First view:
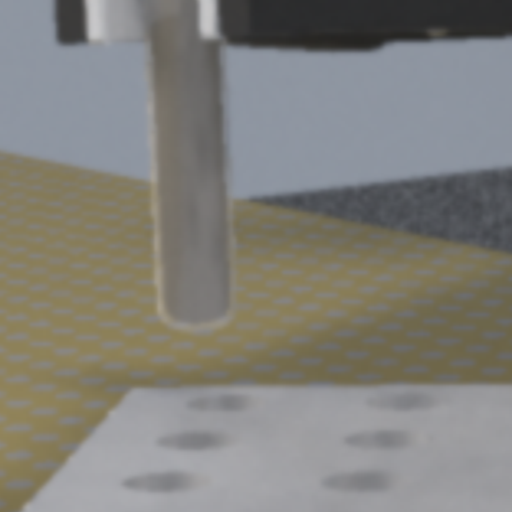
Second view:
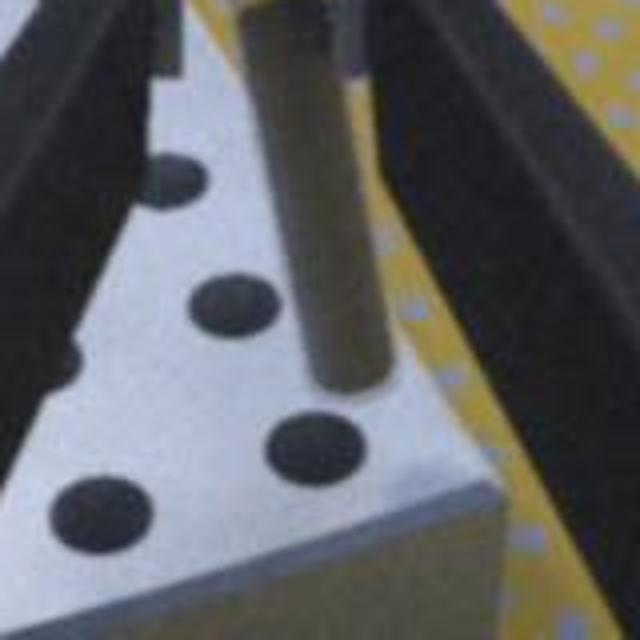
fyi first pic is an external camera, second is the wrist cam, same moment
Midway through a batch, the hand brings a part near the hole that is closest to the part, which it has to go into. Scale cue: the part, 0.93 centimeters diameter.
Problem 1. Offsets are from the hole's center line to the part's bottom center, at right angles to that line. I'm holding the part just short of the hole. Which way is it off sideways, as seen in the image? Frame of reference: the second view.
Right.
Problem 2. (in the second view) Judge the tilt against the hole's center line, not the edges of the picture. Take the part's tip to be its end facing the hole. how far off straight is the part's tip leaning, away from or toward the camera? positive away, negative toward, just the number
-14°
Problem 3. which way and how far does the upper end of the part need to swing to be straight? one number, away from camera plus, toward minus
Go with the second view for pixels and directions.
-14°
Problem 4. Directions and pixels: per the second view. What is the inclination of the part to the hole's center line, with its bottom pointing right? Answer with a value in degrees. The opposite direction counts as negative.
9
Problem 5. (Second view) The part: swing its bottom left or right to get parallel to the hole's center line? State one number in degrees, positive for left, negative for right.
9
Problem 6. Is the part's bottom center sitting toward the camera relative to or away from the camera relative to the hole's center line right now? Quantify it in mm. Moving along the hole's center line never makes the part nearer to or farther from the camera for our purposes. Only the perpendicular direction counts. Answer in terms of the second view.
0.4 mm toward
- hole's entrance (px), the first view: [227, 403]
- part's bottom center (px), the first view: [197, 316]
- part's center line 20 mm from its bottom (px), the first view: [190, 162]
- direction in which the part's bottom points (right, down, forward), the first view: [0.06, 0.95, 0.30]
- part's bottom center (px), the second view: [355, 380]
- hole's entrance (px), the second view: [315, 448]
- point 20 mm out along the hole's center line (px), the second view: [311, 302]
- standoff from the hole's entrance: 10.0 mm
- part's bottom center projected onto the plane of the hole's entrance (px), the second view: [355, 450]
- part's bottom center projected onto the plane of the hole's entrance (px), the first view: [201, 400]
